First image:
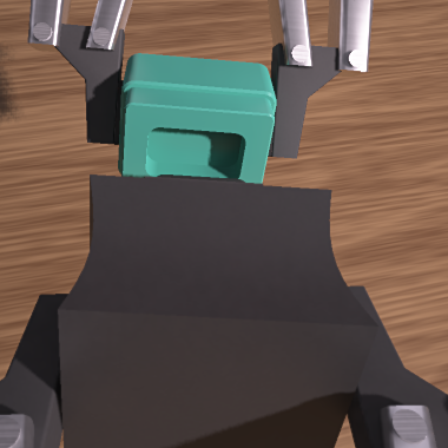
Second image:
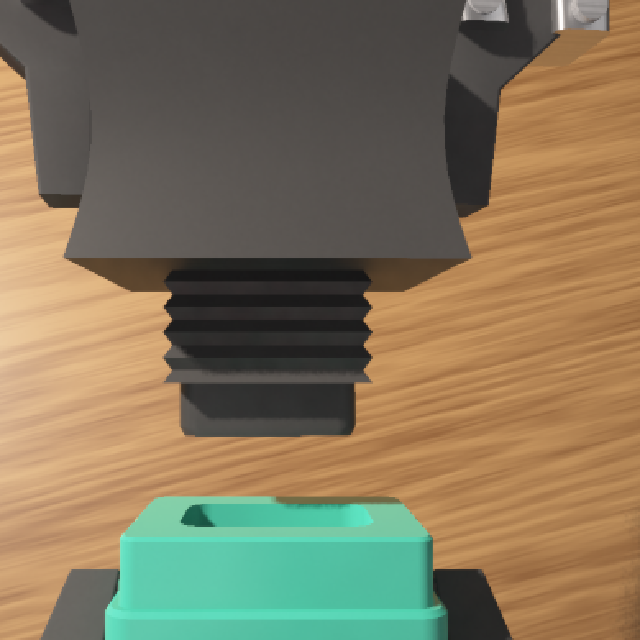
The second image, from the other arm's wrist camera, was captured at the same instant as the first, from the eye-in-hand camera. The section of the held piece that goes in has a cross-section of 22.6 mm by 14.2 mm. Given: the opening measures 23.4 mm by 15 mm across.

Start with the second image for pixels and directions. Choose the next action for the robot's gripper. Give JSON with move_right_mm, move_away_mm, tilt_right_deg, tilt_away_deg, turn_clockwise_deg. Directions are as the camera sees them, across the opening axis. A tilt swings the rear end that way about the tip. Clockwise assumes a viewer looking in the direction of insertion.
{"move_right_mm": 1.1, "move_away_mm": -5.0, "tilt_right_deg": 0, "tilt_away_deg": 0, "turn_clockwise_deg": 1}

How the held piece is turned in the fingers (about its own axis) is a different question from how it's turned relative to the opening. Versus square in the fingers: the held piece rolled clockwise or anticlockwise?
Clockwise

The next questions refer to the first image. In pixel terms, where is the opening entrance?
(195, 156)

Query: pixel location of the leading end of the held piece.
(198, 199)

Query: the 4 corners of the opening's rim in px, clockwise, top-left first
(148, 126), (247, 134), (238, 184), (144, 177)

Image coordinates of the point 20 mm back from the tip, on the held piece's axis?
(200, 265)

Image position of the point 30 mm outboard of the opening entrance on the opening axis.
(197, 246)

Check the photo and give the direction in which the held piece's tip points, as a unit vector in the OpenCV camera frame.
[0.00, -0.49, 0.87]

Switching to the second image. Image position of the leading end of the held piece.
(267, 431)

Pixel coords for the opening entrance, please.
(276, 514)

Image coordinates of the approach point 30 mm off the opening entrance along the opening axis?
(276, 278)

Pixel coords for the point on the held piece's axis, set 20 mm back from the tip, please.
(267, 282)

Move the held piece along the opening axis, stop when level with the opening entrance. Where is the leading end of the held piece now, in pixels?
(267, 507)

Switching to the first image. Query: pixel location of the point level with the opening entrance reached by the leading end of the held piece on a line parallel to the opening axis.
(197, 172)
